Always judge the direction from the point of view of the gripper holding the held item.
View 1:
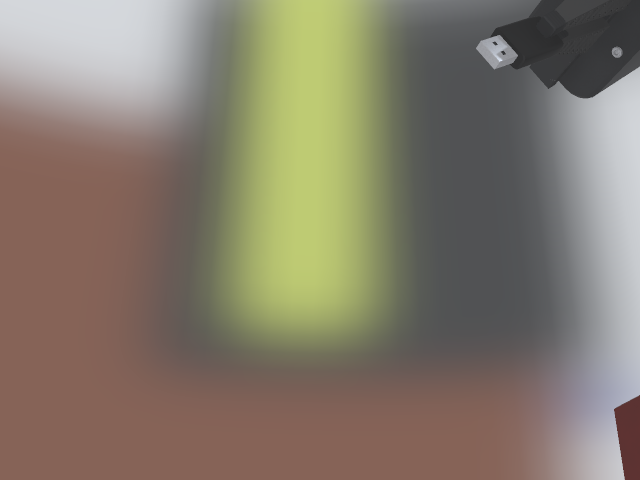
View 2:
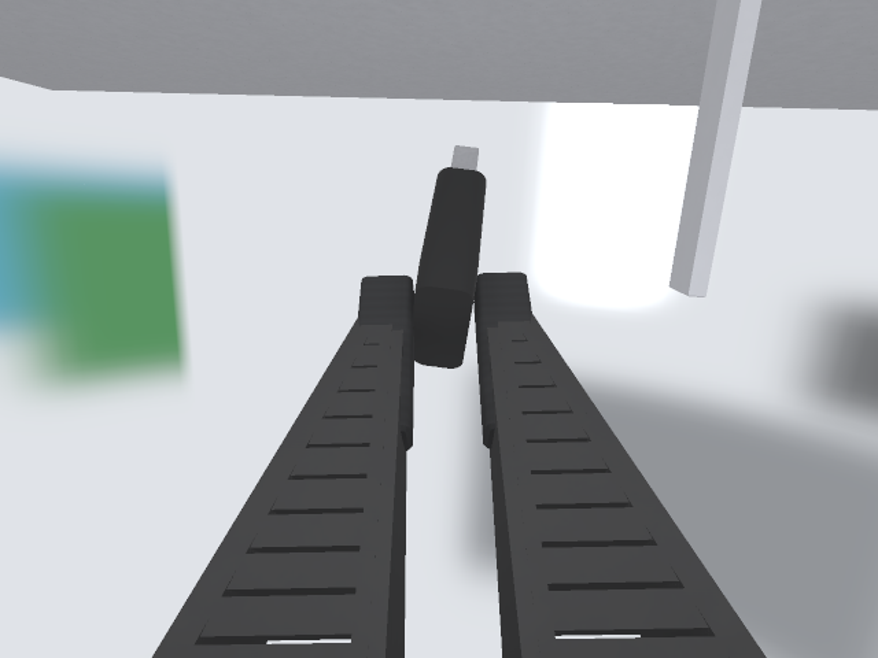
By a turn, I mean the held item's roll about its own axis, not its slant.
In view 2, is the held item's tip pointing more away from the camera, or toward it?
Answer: Away
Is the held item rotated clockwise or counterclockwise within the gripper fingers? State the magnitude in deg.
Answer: Clockwise, 5°
